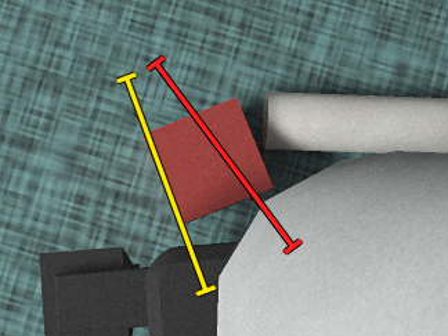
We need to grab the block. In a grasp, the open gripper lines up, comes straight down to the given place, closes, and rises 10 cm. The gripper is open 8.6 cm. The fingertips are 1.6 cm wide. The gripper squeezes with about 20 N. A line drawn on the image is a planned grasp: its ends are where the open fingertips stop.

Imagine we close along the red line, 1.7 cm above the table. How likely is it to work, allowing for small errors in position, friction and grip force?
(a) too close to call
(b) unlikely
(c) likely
c
